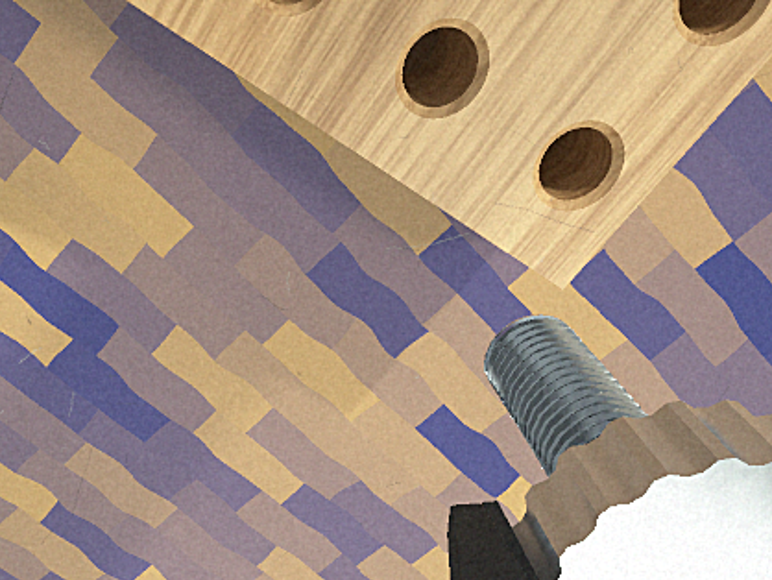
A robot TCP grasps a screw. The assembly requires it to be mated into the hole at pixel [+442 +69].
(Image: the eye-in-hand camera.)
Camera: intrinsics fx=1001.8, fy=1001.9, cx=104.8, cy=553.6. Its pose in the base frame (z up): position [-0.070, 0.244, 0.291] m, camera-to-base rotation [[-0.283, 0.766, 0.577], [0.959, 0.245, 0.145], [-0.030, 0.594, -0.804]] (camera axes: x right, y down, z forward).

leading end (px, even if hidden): [529, 355]
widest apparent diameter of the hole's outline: 86 px
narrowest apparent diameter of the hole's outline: 70 px
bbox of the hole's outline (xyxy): [404, 28, 480, 109]
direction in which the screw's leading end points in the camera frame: [0.04, -0.58, 0.82]
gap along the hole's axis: 83 mm
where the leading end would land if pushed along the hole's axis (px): [422, 206]
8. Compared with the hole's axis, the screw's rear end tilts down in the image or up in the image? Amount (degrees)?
up, 1°
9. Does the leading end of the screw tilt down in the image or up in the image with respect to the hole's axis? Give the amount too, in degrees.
down, 1°
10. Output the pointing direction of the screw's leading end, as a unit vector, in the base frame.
[0.02, 0.02, -1.00]
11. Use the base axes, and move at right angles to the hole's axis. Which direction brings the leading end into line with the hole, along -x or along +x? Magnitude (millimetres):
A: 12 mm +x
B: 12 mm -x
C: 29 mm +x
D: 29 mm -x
D
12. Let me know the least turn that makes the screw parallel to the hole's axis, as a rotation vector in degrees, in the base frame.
[-1, 1, 0]
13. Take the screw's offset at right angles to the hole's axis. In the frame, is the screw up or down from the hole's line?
It's down from the line in the frame.
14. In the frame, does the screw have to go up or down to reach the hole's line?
It has to go up in the frame.
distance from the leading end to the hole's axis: 30 mm
